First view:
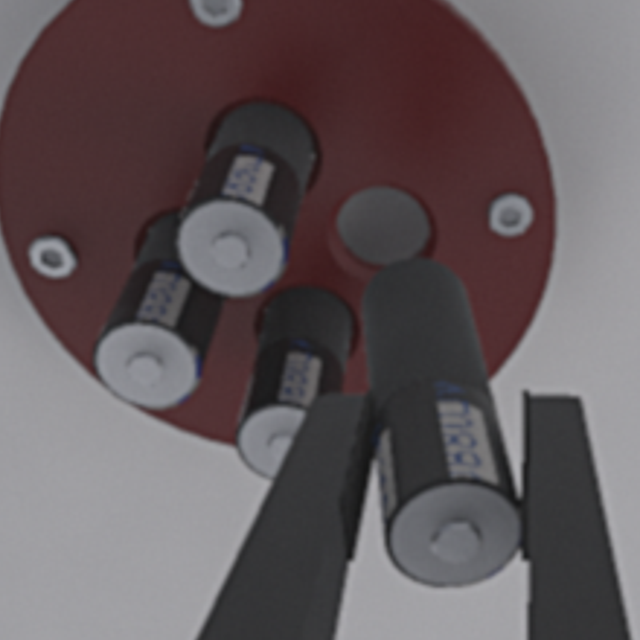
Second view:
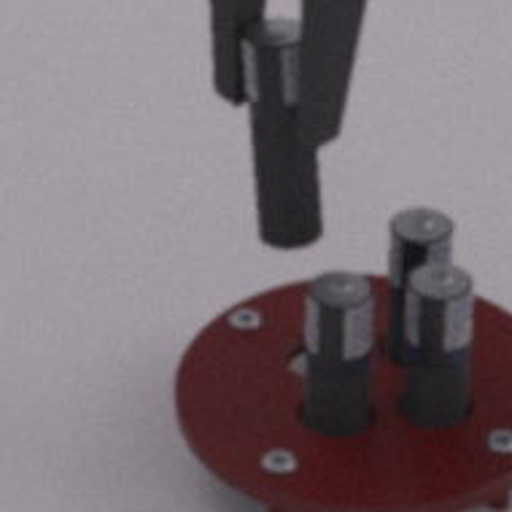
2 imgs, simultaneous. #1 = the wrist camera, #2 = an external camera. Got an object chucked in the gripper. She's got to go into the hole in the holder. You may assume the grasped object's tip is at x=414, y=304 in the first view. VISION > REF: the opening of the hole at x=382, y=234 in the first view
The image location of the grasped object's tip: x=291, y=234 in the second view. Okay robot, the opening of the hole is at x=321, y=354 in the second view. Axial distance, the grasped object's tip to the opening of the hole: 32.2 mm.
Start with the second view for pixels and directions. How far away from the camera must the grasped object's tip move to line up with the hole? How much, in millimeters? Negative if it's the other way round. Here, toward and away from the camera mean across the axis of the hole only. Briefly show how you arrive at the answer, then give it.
The second view: tip at x=291, y=234, hole at x=321, y=354
The first view: tip at x=414, y=304, hole at x=382, y=234
Let g be the gap along the axis, d the offset away from the second view's camera, and s the offset to the right in the second view
s ≈ -7.2 mm
In the second view it looks 26.4 mm out along the axis: 0.81 g + 0.59 d = 26.4
In the first view it looks 5.2 mm across the axis (right is positive): 0.77 d - 0.63 s = 5.2
Solving: g = 32.0 mm, d = 0.9 mm
Answer: -0.9

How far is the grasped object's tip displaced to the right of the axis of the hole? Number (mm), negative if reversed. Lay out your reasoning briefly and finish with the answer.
Tip at x=291, y=234, hole at x=321, y=354
Gap along the axis ≈ 32.2 mm
Pushed straight in, it lands at x=289, y=352
Its miss has a component of 31.7 px to the left
Scale that way ≈ 4.43 px/mm
Offset = 31.7 / 4.43 = 7.2 mm
Answer: -7.2

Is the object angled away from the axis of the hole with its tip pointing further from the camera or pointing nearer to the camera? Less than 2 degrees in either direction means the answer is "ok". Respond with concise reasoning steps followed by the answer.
If it were straight, the object would be seen about 56° from end-on
It's seen about 60° from end-on
Its tail end leans 60 - 56 = 4° further from the camera, so its tip points nearer to the camera
Answer: Nearer

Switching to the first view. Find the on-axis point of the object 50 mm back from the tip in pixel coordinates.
x=455, y=536

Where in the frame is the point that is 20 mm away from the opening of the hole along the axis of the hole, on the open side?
x=377, y=292

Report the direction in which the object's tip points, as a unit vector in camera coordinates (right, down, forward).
[-0.17, -0.55, 0.82]

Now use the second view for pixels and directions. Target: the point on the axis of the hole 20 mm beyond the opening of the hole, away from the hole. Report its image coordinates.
x=322, y=282

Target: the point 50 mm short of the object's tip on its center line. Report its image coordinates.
x=275, y=31

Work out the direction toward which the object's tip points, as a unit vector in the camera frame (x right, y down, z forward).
[0.02, 0.85, 0.53]

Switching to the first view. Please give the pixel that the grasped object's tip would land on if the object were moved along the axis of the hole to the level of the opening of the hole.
x=417, y=209
